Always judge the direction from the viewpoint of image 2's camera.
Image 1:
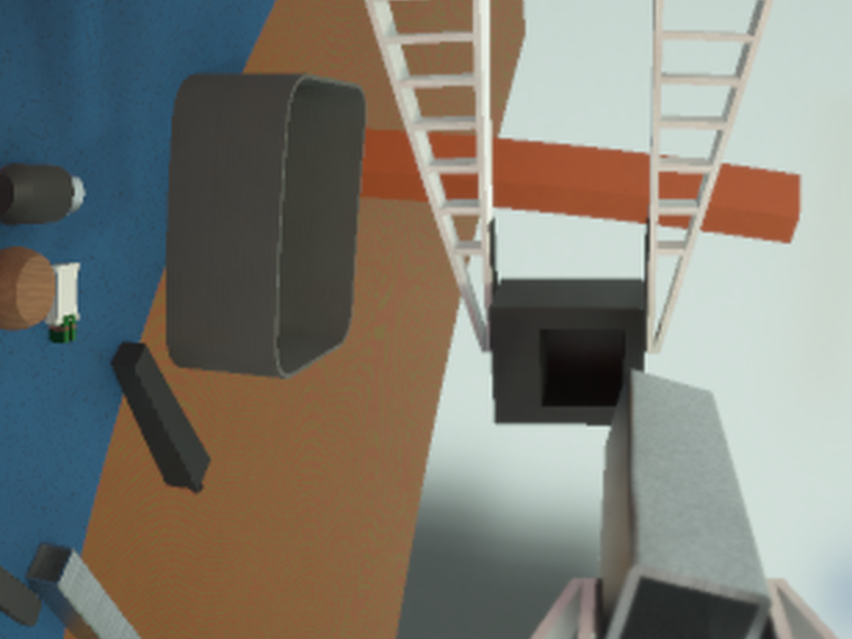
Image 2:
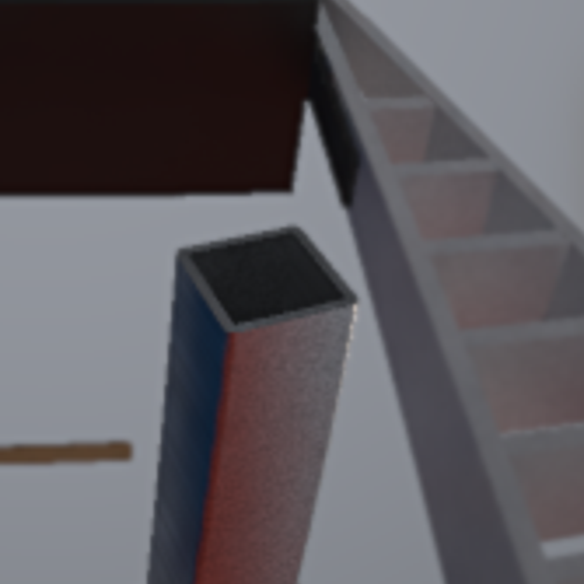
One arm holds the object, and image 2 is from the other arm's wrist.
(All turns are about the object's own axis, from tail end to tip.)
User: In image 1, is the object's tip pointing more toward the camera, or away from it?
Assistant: Away
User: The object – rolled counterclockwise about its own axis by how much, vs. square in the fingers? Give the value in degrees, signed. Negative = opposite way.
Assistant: 16
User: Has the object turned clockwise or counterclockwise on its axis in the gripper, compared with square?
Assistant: Counterclockwise
